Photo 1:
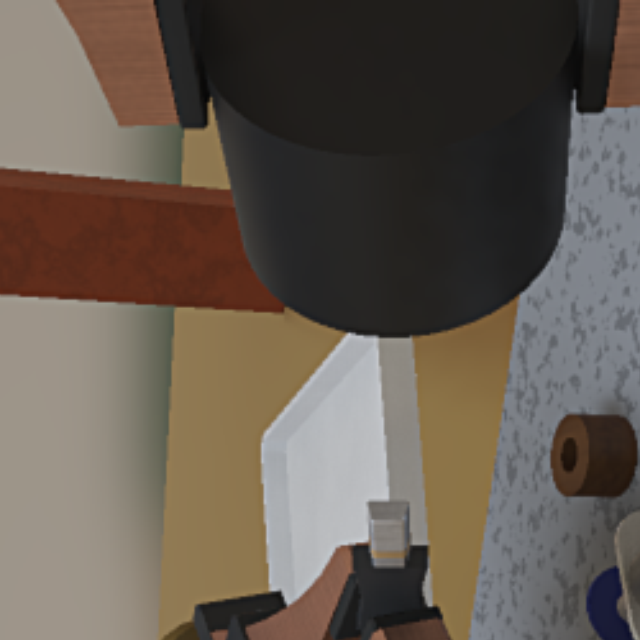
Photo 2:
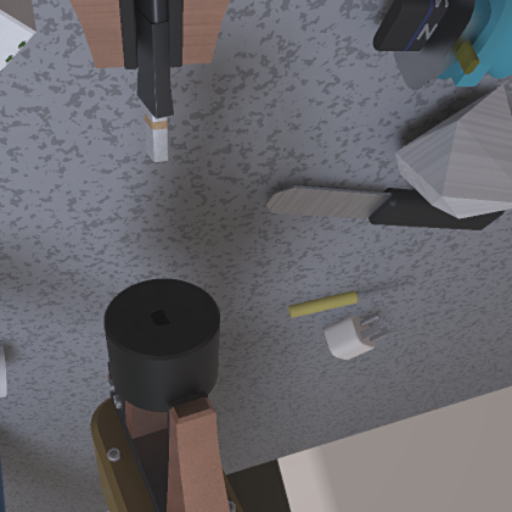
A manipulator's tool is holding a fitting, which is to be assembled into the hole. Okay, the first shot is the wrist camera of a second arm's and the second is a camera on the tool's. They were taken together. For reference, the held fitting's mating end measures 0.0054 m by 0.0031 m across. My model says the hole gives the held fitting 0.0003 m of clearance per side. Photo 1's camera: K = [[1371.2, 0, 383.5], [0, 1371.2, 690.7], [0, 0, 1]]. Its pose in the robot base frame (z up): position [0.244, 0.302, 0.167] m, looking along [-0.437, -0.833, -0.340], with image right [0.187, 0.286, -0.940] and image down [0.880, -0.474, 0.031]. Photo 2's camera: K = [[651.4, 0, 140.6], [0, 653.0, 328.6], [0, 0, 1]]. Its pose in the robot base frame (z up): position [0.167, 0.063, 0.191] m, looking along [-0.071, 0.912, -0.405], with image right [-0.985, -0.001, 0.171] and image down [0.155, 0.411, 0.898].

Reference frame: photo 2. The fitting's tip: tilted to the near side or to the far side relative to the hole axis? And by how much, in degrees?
2° to the far side
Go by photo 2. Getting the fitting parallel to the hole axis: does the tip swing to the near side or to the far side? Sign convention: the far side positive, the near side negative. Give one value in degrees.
-2
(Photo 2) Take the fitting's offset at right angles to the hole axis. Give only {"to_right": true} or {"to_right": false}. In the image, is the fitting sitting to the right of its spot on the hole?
{"to_right": true}
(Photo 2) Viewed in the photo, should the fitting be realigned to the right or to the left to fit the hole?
Left
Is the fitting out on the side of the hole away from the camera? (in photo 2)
No
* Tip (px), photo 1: [387, 510]
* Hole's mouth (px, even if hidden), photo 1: [395, 222]
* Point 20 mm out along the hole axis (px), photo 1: [406, 360]
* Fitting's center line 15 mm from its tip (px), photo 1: [390, 571]
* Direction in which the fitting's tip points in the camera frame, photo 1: [-0.03, -0.44, -0.90]
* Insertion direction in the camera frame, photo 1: [-0.07, -0.43, -0.90]
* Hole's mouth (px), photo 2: [159, 317]
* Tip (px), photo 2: [157, 155]
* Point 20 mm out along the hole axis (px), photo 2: [156, 256]
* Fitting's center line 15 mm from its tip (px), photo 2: [154, 84]
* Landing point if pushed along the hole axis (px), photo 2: [165, 327]
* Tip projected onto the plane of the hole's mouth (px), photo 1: [353, 224]
